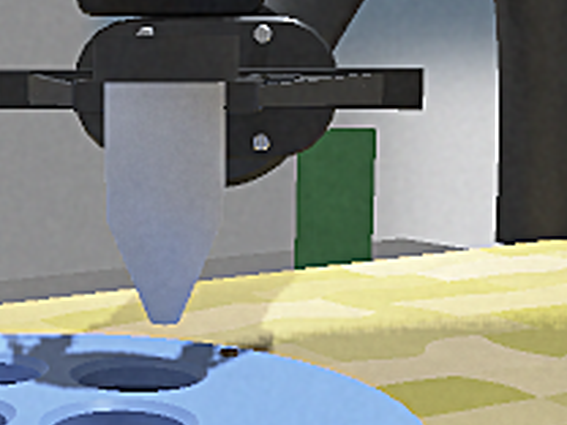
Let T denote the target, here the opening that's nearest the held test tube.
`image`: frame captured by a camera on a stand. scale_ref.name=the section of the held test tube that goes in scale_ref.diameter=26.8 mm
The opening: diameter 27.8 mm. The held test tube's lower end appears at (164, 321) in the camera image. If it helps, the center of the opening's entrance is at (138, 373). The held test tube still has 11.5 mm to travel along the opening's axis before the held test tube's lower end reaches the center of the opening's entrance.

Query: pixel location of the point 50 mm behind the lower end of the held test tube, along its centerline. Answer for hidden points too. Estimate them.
(165, 102)

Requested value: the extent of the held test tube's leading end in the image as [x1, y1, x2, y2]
[150, 318, 178, 324]

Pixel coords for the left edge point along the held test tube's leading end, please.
(150, 321)

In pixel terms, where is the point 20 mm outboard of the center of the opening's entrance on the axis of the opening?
(138, 288)

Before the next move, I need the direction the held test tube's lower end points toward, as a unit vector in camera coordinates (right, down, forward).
[0.01, 0.98, 0.18]

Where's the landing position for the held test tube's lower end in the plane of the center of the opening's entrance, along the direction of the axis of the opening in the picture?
(164, 370)

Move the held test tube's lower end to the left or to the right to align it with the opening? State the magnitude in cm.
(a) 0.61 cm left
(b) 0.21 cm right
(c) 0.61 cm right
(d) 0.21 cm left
a

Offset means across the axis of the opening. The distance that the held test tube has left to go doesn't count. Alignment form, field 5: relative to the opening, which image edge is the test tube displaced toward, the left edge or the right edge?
Right edge

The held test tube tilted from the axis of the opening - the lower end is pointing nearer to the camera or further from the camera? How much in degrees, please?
0.0°

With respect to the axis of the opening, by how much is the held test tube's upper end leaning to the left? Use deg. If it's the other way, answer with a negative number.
0.0

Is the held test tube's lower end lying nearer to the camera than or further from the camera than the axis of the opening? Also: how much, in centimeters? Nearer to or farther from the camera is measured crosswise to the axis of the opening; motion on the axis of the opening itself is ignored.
Unclear from this view: probably between 0.10 cm further and 1.20 cm further. I'd look again from closer, or from another side.
